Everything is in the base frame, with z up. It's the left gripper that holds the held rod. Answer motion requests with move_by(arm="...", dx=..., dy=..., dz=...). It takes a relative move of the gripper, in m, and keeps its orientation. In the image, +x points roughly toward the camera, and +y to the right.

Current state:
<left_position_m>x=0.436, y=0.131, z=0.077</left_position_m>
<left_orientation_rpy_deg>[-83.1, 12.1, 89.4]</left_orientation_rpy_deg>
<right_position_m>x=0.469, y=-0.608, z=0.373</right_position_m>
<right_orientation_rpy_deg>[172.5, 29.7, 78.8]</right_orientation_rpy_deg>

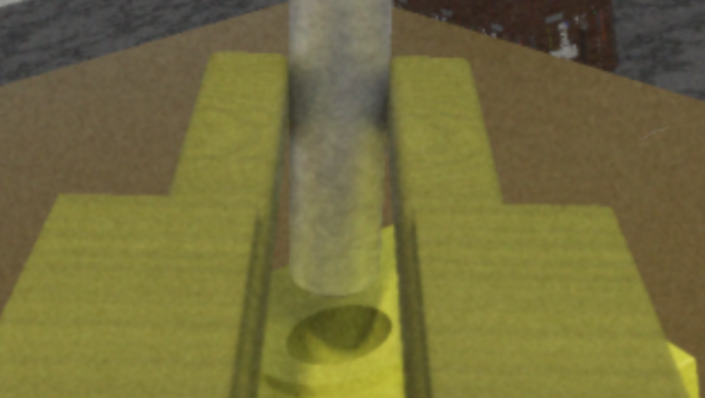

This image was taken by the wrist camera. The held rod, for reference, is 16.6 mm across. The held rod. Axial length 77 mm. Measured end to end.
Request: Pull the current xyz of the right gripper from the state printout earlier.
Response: x=0.469, y=-0.608, z=0.373
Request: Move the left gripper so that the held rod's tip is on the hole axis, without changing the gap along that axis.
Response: move_by(arm="left", dx=0.002, dy=-0.001, dz=0.000)
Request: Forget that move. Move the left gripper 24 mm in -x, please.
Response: move_by(arm="left", dx=-0.024, dy=0.000, dz=0.000)
